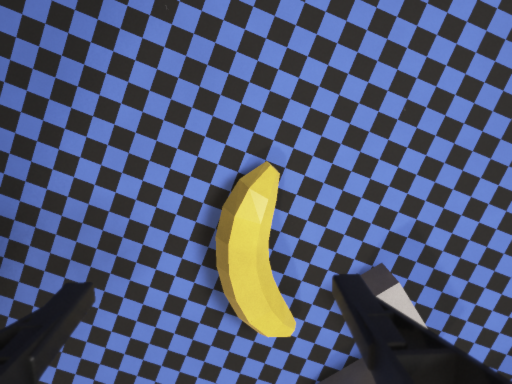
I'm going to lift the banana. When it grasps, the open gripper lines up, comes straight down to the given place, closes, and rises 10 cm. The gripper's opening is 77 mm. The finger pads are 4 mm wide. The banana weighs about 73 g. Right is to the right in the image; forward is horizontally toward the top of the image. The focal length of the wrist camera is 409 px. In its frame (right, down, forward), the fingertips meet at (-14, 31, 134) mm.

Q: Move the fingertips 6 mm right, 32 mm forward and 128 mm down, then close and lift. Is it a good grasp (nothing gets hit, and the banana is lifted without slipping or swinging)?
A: No
